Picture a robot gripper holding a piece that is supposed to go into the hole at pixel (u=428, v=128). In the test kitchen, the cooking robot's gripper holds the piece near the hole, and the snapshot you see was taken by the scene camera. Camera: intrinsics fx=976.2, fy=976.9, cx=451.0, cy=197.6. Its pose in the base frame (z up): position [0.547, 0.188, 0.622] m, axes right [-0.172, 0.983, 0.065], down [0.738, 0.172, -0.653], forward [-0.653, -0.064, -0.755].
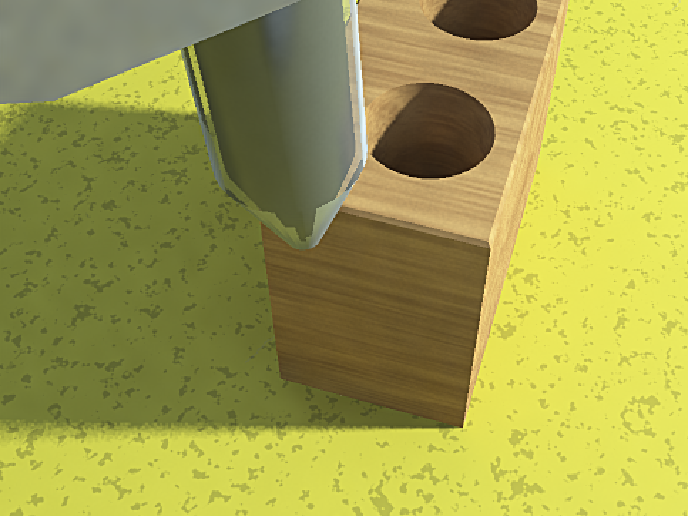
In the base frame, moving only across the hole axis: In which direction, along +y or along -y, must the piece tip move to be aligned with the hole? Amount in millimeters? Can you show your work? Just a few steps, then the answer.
Move right ≈ 26.6 mm, along [-0.22, 0.97, 0.00]
Move to the far side ≈ 34.6 mm, along [-0.97, -0.22, 0.00]
y: 26.6 × 0.97 + 34.6 × -0.22 = 18.2 mm
So: +y, 18.2 mm
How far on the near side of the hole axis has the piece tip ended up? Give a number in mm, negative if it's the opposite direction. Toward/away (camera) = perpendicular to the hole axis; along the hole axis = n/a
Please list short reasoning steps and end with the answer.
Tip at (303, 235), hole at (428, 128)
Gap along the axis ≈ 3.7 mm
Pushed straight in, it lands at (304, 247)
Its miss has a component of 118.9 px to the near side
Scale that way ≈ 3.44 px/mm
Offset = 118.9 / 3.44 = 34.6 mm
So: 34.6
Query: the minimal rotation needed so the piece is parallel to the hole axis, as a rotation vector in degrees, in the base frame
[-2, -2, 0]
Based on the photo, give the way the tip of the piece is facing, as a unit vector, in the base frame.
[-0.04, 0.04, -1.00]
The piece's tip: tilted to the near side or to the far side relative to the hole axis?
far side
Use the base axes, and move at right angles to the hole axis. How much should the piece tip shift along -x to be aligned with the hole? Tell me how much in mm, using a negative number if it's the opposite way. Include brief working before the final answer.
Move right ≈ 26.6 mm, along [-0.22, 0.97, 0.00]
Move to the far side ≈ 34.6 mm, along [-0.97, -0.22, 0.00]
x: 26.6 × -0.22 + 34.6 × -0.97 = -39.4 mm
So: 39.4
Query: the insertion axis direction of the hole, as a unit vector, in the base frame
[0.00, 0.00, -1.00]
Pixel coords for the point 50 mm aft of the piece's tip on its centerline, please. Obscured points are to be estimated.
(272, 51)
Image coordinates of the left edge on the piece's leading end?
(286, 236)
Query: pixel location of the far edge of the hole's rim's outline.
(425, 82)
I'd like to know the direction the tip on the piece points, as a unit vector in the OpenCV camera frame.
[-0.02, 0.63, 0.78]
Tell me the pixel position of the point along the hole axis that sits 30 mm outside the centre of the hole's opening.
(434, 26)
